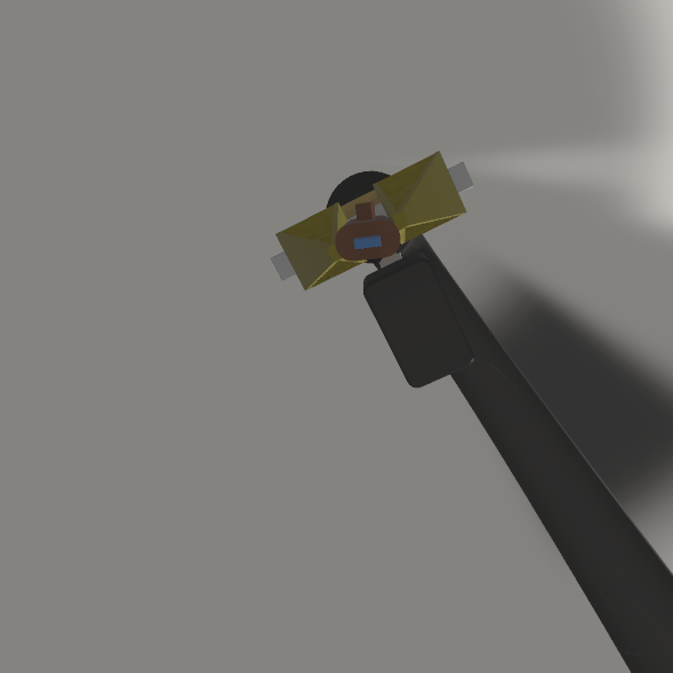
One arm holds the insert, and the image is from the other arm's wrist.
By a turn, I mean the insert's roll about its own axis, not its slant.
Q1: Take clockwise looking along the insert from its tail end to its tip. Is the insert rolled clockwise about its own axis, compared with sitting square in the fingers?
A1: no
